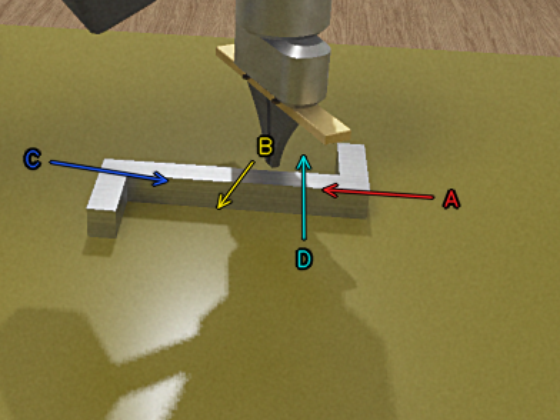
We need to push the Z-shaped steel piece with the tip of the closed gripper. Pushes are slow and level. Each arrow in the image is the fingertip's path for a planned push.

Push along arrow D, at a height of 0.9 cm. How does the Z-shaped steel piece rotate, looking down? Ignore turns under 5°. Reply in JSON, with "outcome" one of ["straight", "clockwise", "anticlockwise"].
{"outcome": "anticlockwise"}
